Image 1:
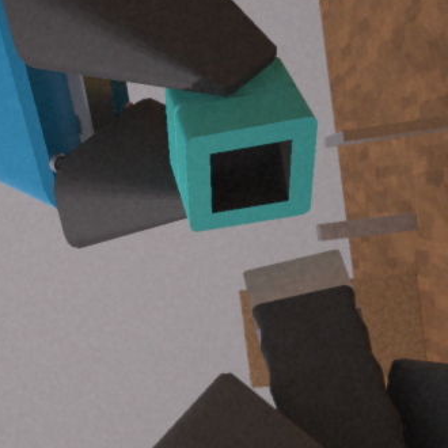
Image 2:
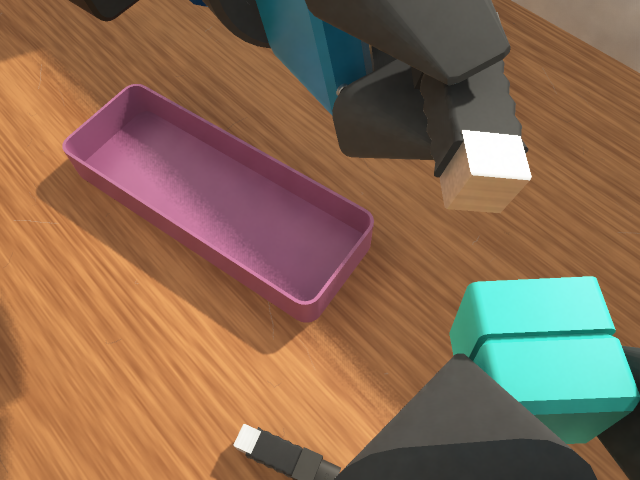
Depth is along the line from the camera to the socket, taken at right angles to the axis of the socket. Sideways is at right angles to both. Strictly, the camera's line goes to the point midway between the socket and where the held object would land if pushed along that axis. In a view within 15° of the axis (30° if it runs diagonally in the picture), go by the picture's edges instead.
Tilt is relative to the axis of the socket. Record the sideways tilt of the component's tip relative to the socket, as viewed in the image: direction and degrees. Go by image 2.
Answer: Left, 2°

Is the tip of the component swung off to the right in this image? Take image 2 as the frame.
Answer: No.

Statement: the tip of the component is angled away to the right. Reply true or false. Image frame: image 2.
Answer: false

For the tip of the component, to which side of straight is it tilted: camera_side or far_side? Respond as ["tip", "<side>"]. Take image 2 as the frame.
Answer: ["tip", "far_side"]
